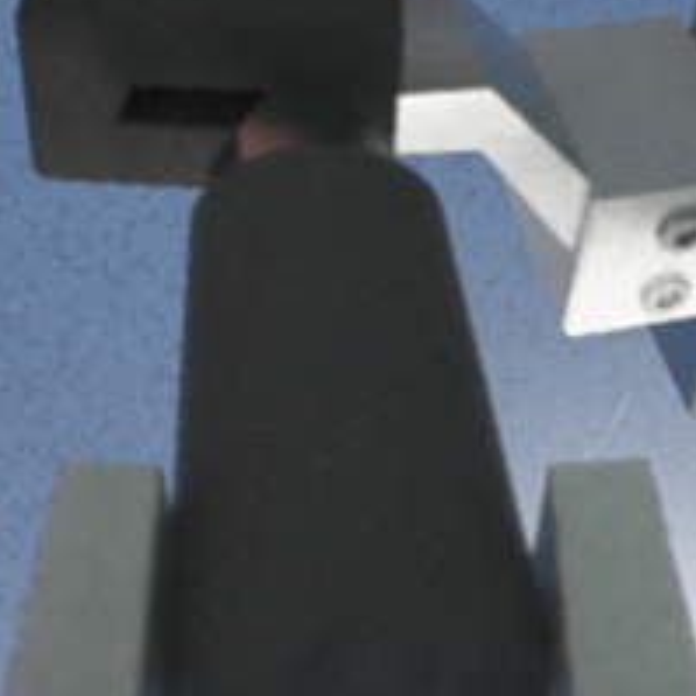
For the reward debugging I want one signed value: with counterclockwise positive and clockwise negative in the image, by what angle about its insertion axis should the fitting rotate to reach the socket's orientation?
14°

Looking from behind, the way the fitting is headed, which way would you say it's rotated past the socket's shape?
Clockwise.

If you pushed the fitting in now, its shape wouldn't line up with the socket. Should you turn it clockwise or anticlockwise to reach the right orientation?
Turn it anticlockwise.

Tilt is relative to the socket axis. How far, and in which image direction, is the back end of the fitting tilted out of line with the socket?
5° to the right

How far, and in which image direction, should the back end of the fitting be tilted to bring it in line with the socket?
5° to the left

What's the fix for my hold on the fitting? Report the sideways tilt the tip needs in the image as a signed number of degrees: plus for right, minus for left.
5°

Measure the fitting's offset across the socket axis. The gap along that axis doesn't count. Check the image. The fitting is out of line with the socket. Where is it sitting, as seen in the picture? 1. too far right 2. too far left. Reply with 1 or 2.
1

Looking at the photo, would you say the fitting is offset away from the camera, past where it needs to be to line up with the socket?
No
